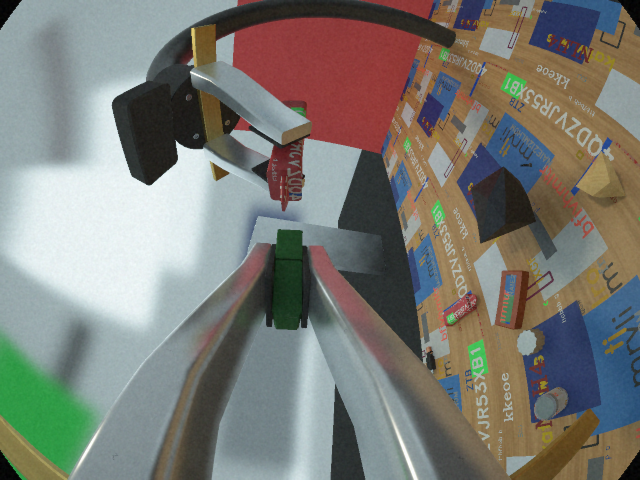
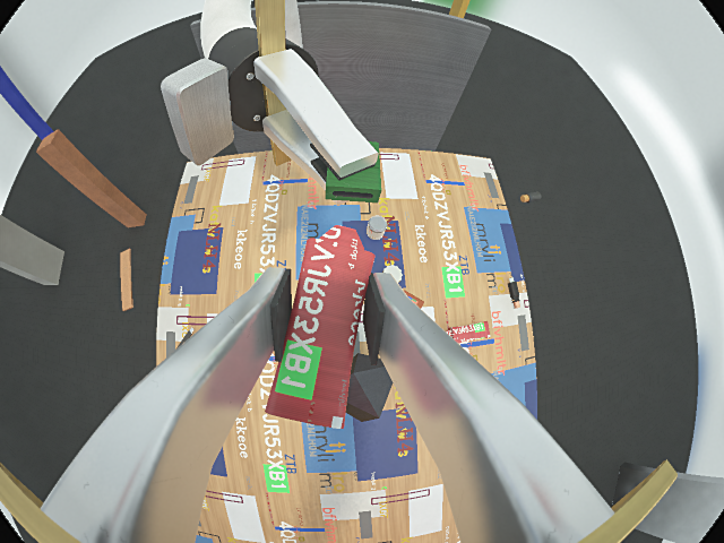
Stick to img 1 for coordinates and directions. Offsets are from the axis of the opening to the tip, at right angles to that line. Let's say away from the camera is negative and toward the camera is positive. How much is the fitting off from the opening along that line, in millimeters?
+2.9 mm
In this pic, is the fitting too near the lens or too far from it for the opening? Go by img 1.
Too near
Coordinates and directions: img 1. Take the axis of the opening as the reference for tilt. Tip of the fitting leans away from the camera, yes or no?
Yes
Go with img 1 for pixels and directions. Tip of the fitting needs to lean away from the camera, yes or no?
No
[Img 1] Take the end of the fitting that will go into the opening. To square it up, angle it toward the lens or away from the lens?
Toward the lens
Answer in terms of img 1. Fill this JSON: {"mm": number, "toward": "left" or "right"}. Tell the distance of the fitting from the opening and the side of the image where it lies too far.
{"mm": 4.0, "toward": "left"}
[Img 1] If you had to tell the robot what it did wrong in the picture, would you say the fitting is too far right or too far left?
I'd say it's too far left.
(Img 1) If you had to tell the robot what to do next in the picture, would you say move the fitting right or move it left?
I'd say move it right.
